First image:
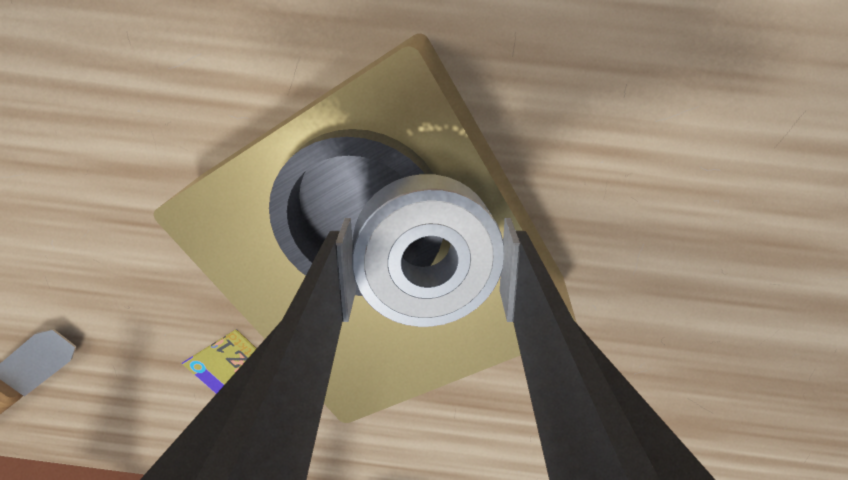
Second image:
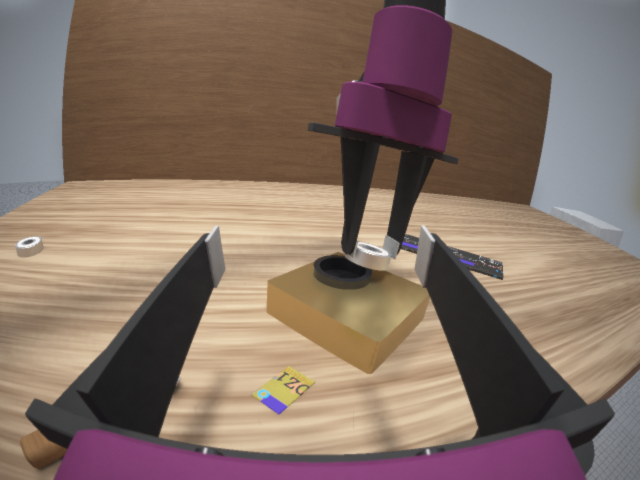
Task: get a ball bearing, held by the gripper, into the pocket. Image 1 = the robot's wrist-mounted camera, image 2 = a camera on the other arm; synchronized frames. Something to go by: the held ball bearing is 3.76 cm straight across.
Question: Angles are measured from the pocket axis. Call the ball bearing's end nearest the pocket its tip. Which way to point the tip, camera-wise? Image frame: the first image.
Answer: Toward the camera.
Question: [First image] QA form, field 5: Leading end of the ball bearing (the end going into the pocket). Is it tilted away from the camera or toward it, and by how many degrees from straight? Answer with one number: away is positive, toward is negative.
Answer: 8°
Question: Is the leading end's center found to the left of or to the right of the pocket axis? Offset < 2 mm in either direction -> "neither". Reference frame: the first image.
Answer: Right
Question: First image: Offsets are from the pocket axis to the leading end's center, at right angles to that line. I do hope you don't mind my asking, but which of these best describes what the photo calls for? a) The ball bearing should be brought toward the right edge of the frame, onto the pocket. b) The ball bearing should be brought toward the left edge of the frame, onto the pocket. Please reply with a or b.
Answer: b
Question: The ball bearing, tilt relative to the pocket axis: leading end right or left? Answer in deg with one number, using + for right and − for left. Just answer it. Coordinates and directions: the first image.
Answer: -9
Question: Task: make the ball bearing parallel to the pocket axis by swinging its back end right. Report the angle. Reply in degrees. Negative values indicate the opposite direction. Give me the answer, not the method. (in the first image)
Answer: -9
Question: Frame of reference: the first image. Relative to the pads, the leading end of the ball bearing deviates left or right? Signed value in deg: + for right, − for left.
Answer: -7
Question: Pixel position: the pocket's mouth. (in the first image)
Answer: (355,223)
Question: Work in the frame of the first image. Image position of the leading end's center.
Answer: (424,242)
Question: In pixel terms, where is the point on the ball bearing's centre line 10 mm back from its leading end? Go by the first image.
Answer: (428,259)
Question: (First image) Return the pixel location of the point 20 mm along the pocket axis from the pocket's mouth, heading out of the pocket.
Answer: (338,260)
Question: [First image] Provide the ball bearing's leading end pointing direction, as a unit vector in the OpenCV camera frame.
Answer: [-0.12, -0.41, 0.91]
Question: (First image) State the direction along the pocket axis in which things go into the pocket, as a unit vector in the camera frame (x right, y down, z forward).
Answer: [0.08, -0.48, 0.88]
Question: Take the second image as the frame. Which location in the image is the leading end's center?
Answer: (366,261)
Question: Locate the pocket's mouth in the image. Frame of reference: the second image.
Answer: (343,267)
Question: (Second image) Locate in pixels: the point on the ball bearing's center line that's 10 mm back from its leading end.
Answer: (369,250)
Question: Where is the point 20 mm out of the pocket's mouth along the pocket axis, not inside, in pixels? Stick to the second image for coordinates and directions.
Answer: (346,244)
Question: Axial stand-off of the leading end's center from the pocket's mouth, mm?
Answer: 5 mm
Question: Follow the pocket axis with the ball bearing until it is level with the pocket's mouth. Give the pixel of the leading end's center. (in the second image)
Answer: (365,267)
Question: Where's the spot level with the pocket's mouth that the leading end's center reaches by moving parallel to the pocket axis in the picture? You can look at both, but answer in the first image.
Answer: (426,233)
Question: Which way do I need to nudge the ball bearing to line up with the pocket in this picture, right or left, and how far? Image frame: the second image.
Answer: Left, 18 mm
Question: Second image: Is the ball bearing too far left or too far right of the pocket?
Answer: right
